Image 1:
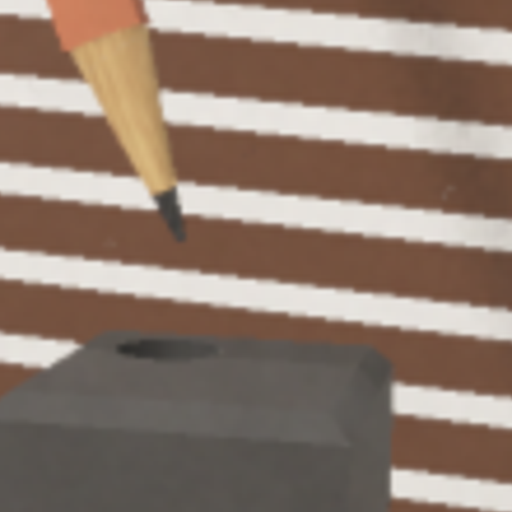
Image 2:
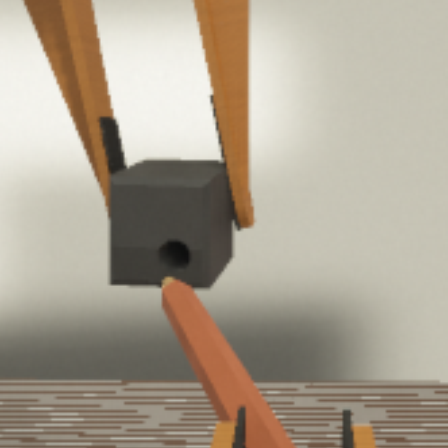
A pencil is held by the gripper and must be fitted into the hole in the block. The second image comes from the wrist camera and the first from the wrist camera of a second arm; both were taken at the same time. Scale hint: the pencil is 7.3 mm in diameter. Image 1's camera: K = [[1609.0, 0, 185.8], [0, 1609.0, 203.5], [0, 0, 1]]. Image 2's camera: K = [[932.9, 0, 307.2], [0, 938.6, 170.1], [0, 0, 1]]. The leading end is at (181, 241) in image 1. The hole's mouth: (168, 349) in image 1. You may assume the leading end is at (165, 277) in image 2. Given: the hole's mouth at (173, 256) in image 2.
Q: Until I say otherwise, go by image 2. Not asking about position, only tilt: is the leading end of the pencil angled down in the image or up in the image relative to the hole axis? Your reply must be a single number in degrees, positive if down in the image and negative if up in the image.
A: -1

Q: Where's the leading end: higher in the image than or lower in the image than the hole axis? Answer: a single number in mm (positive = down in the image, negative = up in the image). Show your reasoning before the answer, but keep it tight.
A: Leading end at (165, 277), hole at (173, 256)
Gap along the axis ≈ 7.8 mm
Pushed straight in, it lands at (173, 269)
Its miss has a component of 12.9 px down in the image
Scale that way ≈ 4.16 px/mm
Offset = 12.9 / 4.16 = 3.1 mm
=> 3.1

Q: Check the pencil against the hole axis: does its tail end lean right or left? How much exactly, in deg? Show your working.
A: Leading end at (165, 277)
50 mm back along its center line: (204, 345)
If it were straight, that would be at (98, 346)
The difference has a component of 101.4 px right
At about 5.56 px/mm, that's 101.4 / 5.56 = 18.2 mm
Its tail end leans asin(18.2 / 50) = 21° that way, so its leading end points left
=> 21° right
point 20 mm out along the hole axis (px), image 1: (172, 82)
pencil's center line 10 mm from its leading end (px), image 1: (137, 118)
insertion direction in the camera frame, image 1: [-0.02, 0.99, 0.10]
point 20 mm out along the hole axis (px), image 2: (152, 276)
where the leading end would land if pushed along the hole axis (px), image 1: (180, 342)

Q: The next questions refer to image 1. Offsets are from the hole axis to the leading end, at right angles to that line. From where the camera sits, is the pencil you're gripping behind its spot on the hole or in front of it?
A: Behind

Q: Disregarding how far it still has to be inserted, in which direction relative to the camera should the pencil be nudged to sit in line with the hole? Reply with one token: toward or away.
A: toward

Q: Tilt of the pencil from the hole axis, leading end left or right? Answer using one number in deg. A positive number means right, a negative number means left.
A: 21

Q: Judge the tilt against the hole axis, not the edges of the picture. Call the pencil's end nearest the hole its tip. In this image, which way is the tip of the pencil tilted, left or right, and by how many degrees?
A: Right, 21 degrees
